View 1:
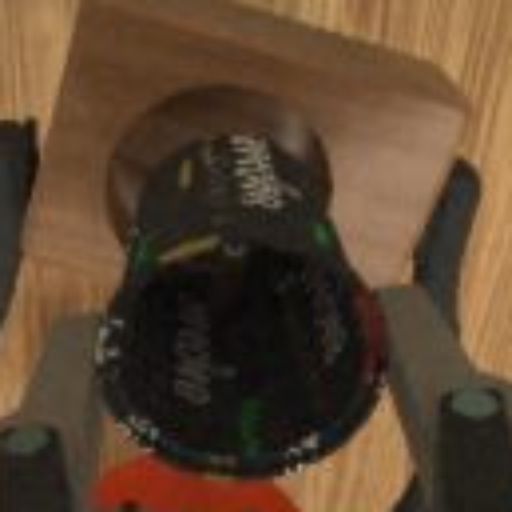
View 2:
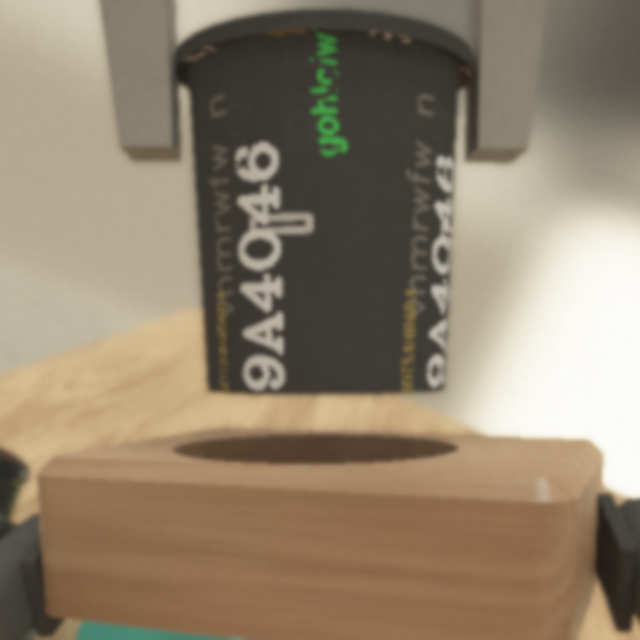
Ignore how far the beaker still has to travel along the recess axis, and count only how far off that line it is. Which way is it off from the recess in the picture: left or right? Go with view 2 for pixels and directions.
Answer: Right

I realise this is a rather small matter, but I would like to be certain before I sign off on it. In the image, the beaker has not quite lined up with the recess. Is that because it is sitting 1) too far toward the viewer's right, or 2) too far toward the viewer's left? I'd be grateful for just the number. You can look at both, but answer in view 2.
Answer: 1

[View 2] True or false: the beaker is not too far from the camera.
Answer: True

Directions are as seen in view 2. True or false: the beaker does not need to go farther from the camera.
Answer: False

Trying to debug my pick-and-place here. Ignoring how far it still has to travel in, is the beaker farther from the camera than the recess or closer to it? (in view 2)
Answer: Closer
